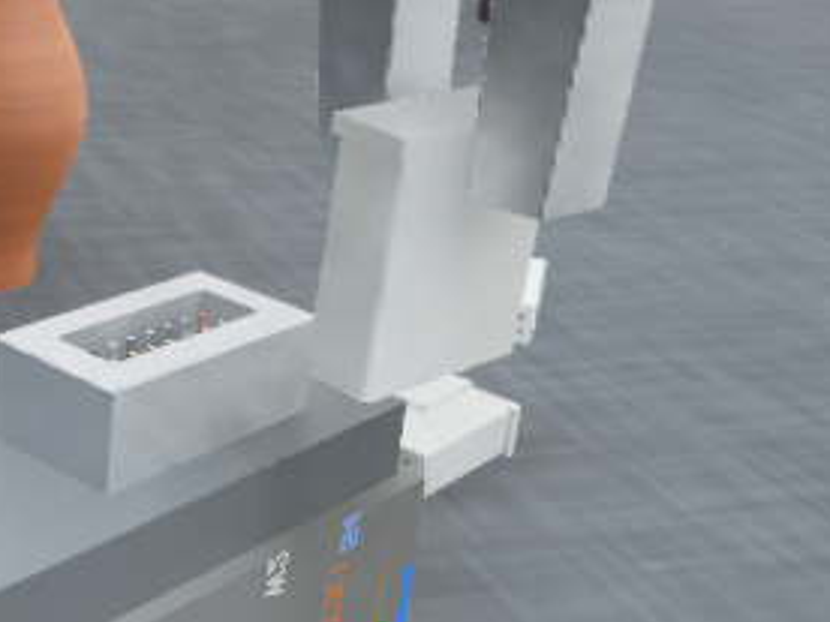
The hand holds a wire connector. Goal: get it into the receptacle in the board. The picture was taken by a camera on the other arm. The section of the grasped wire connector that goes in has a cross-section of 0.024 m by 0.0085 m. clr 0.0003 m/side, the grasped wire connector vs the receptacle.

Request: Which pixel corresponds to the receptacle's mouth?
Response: (160, 324)
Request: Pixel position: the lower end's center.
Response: (410, 363)
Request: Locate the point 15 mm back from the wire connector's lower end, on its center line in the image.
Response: (434, 231)
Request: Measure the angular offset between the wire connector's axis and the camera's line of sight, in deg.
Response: 65
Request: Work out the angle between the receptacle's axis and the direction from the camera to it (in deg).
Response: 68
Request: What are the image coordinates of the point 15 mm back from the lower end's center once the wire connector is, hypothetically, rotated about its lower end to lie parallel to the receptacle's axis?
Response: (430, 228)
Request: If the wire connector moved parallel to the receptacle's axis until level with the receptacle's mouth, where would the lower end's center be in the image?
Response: (408, 378)
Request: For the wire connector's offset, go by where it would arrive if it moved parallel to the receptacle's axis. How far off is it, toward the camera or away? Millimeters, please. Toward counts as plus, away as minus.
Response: +7 mm
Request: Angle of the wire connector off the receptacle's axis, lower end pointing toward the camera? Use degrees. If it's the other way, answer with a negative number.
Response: -2
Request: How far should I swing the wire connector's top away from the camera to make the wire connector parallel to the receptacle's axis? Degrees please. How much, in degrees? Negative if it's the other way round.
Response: +2
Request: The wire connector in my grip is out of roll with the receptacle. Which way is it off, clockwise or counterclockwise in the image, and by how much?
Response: Clockwise, by 6°.
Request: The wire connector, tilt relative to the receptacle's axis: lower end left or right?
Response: left
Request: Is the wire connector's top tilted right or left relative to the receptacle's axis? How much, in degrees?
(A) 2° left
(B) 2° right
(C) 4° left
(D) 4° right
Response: B
